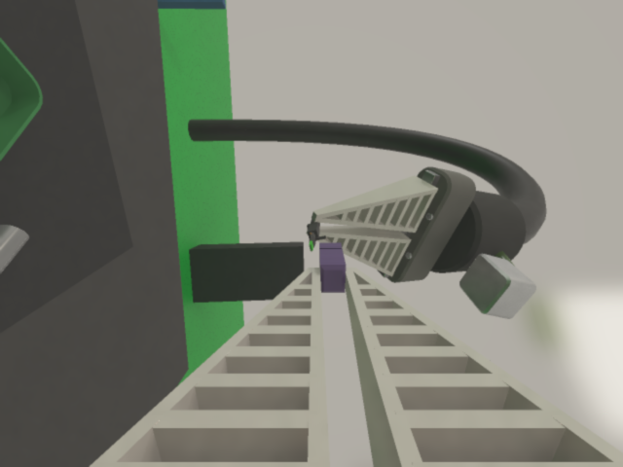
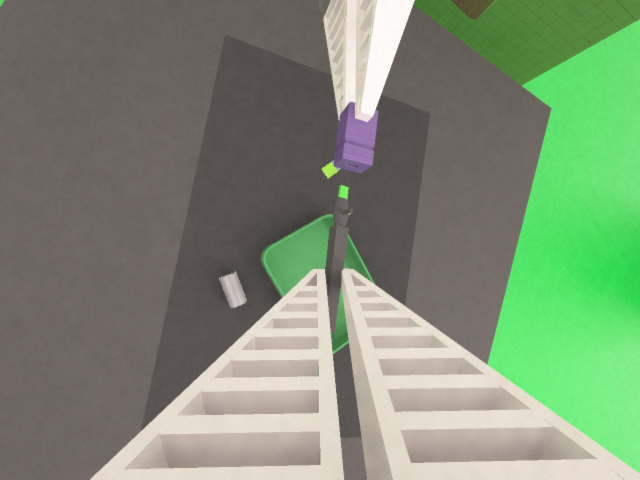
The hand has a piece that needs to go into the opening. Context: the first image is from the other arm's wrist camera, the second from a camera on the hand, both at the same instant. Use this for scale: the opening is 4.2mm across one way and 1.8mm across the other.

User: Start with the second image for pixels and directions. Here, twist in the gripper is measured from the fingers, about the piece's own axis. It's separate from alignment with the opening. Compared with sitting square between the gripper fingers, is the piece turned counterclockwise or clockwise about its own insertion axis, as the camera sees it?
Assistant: Clockwise
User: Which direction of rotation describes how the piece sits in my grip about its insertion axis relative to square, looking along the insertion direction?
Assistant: Clockwise
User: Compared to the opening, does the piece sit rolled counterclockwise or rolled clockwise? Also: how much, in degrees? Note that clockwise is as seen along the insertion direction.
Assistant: Unclear from this view: probably between 40° clockwise and 9° clockwise. A closer look or another angle would help.
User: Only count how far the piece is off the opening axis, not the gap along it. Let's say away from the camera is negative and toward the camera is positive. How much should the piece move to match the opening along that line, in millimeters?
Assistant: +8.7 mm
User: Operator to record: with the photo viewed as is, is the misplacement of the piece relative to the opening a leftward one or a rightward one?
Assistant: Leftward
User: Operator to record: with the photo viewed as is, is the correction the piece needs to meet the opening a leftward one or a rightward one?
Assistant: Rightward
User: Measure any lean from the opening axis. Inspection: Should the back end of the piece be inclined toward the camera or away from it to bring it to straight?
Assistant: The back end should be inclined 4° away from the camera.
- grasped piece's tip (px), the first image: [310, 248]
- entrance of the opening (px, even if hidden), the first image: [329, 254]
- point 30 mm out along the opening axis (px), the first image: [327, 232]
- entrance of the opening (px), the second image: [352, 166]
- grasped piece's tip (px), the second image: [344, 186]
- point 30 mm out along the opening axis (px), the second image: [343, 241]
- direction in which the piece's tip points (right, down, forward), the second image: [0.13, -0.97, 0.19]
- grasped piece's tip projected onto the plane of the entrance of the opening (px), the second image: [345, 173]
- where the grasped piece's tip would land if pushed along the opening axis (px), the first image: [310, 253]
